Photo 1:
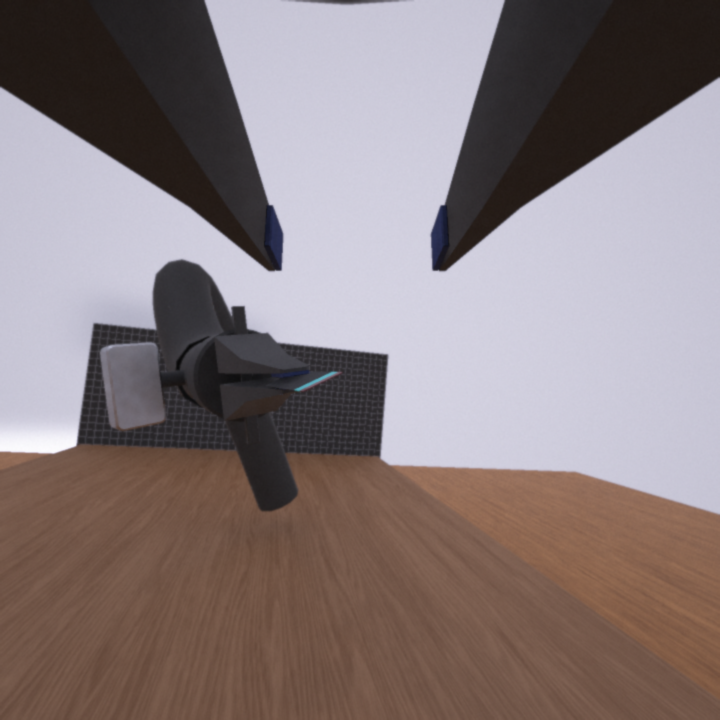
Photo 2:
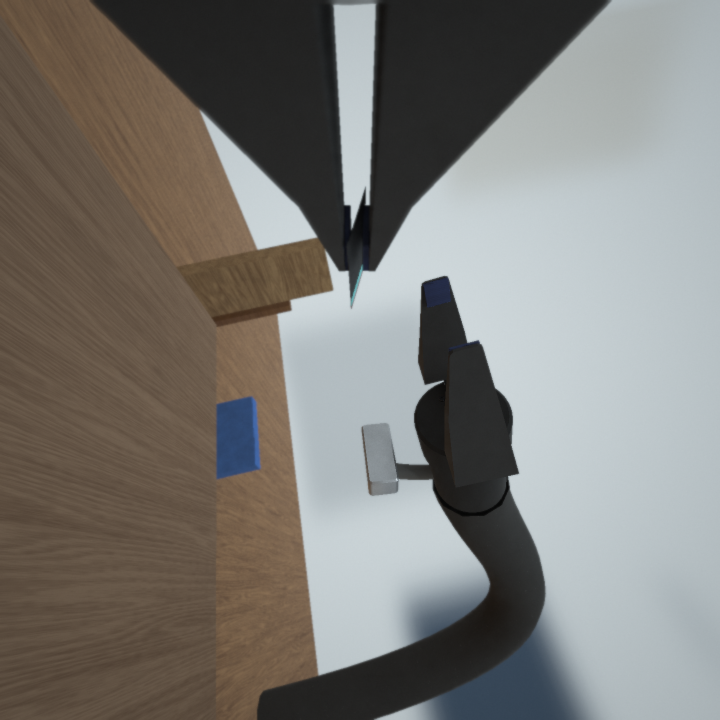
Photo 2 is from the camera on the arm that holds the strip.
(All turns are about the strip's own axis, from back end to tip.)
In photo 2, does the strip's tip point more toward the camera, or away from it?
away
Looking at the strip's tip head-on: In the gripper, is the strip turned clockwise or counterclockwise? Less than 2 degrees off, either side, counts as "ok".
counterclockwise
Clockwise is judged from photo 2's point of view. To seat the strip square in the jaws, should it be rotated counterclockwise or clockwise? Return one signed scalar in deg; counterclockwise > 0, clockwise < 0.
+16
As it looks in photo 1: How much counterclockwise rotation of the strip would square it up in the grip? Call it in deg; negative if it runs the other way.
-16
